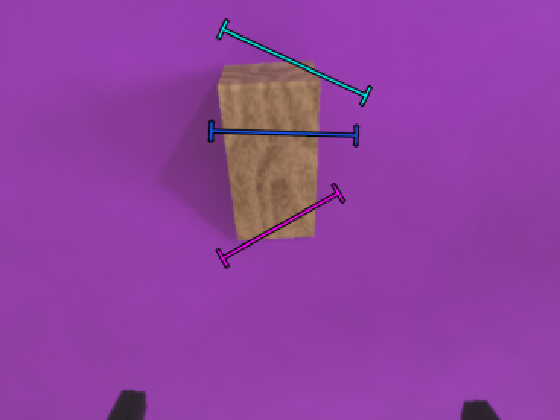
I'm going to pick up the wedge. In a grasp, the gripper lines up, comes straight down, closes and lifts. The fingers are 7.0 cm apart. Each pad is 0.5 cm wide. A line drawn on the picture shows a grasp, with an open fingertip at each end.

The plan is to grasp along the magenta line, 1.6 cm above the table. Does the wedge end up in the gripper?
No
